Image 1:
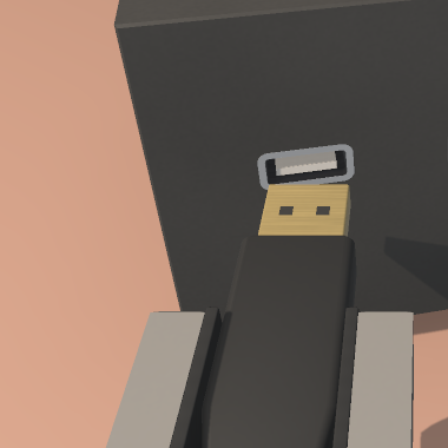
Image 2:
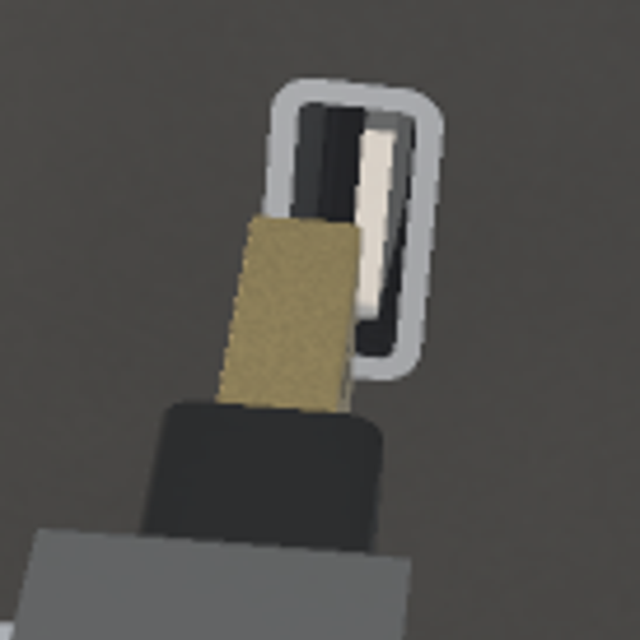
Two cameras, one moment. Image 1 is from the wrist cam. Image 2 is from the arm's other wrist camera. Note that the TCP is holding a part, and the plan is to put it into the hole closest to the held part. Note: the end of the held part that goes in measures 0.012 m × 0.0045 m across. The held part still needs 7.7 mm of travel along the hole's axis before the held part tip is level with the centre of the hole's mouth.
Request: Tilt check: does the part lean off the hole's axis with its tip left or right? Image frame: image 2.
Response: left
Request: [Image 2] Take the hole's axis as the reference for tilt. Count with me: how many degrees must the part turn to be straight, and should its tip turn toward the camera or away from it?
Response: 11 degrees, away from the camera.
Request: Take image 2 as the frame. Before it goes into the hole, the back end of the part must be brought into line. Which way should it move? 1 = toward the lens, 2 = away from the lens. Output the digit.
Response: 1
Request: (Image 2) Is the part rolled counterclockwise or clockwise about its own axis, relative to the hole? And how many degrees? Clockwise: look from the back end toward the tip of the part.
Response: 0°
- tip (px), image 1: (310,194)
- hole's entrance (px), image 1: (306,167)
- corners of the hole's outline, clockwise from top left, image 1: (264,159), (345,149), (347,174), (267,185)
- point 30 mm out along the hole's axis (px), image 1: (326,312)
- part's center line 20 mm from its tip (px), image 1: (293,300)
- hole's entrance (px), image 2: (347,232)
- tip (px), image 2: (302,322)
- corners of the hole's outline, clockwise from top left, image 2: (299,99), (418,113), (394,359), (279,346)
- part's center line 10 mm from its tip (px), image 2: (273,499)
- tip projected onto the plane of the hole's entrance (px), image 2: (327,230)
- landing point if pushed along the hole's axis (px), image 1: (306,163)
